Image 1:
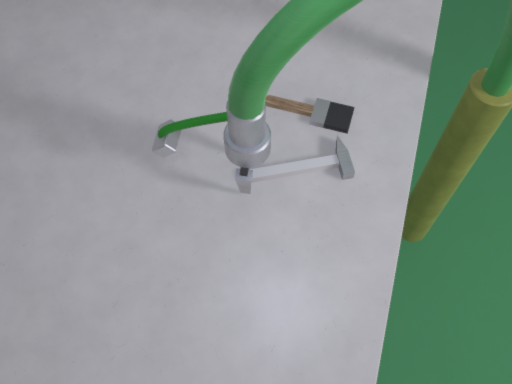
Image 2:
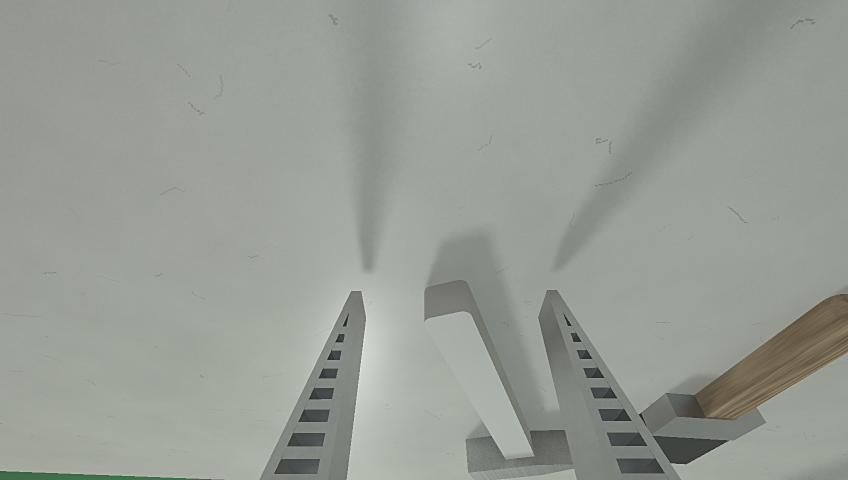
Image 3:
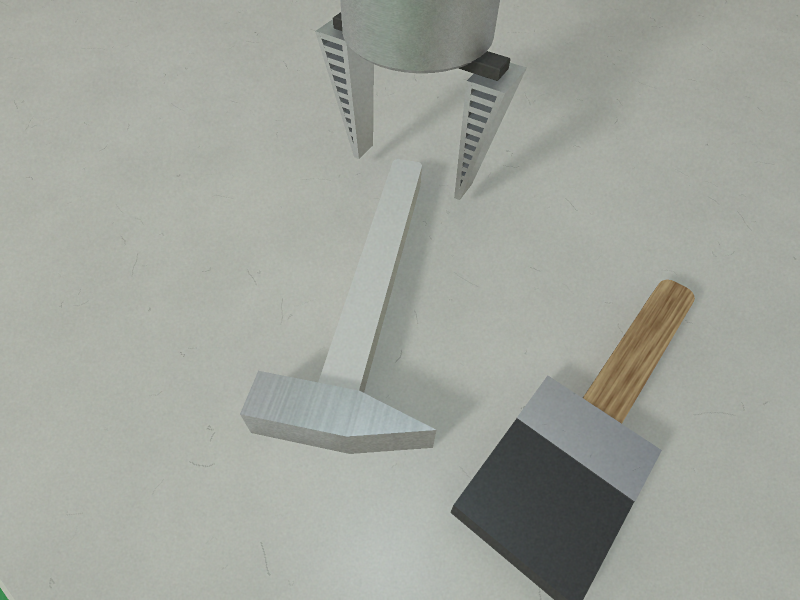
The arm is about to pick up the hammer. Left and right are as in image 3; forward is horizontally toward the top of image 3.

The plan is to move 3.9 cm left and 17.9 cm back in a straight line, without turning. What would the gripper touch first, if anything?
The hammer
